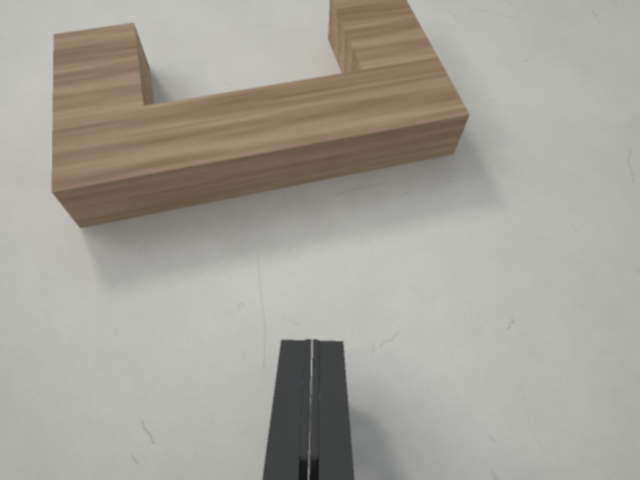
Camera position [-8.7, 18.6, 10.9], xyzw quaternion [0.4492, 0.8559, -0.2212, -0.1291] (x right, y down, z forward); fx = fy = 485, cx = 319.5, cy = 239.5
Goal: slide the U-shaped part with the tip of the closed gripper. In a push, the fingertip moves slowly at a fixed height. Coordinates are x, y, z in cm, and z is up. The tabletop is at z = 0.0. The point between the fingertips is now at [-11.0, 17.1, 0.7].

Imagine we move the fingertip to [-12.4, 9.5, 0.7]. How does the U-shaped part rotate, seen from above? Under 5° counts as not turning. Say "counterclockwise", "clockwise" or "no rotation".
clockwise

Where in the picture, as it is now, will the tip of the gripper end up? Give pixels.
[104, 157]

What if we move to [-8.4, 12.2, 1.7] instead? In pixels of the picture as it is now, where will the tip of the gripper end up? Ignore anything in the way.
[29, 320]

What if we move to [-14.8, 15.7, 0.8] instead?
[350, 206]

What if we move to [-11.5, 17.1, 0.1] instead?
[323, 355]
